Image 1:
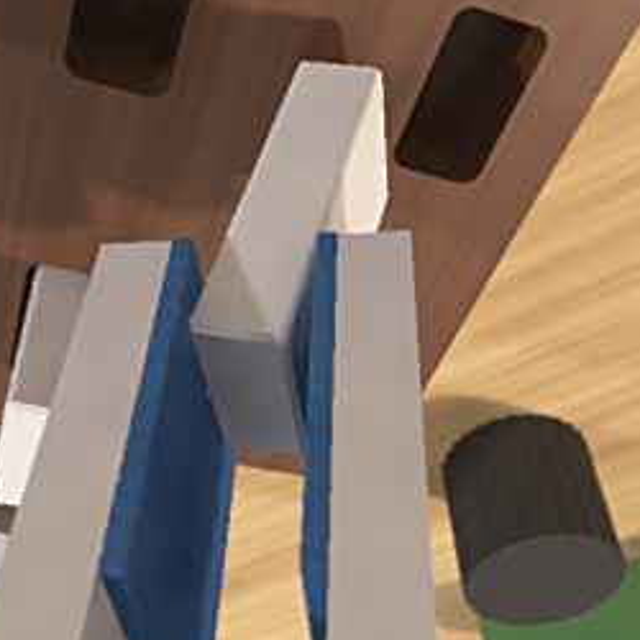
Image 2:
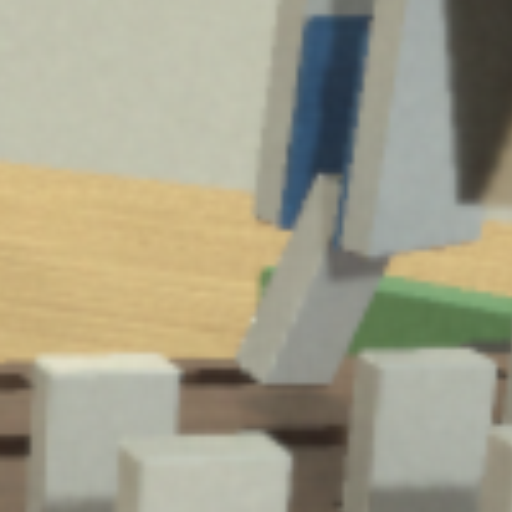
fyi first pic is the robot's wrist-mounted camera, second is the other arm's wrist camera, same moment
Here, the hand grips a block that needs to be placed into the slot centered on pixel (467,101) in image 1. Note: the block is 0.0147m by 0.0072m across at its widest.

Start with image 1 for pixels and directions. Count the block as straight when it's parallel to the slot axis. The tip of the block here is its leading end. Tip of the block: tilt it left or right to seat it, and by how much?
Left by 19°

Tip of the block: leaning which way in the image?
Right

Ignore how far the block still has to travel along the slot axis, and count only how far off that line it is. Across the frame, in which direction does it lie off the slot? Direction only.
left

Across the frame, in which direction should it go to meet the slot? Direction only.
right

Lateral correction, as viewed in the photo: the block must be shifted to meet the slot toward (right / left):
Right

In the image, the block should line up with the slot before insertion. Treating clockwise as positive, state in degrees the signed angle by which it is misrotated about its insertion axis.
-24°

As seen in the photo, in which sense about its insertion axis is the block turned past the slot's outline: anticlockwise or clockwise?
anticlockwise

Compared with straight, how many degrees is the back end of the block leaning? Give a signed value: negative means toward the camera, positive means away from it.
+5°

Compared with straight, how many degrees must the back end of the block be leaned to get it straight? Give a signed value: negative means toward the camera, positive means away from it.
-5°
